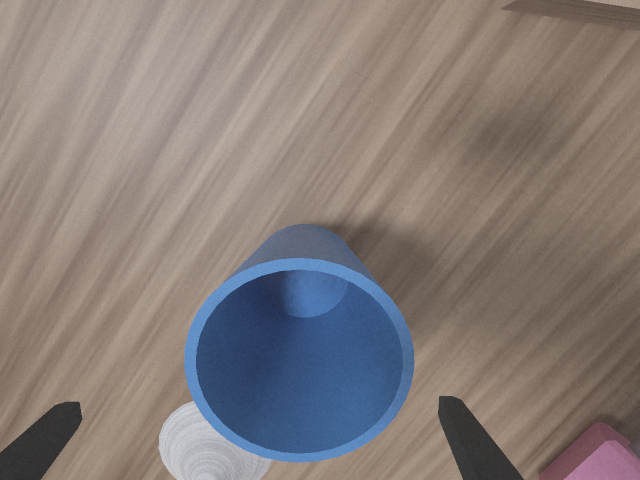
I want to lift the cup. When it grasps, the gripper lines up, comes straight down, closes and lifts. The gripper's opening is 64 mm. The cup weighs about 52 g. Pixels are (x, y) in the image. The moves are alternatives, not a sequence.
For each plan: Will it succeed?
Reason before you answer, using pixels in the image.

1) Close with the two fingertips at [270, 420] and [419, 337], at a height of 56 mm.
Way in: clear.
The fingers overlap it by 25 mm from their tips.
They meet a corner or a slope.
That's too steep for friction to hold.
Answer: No.

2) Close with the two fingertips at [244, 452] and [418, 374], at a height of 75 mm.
Way in: clear.
The fingers overlap it by 7 mm from their tips.
They meet a corner or a slope.
That's too steep for friction to hold.
Answer: No.
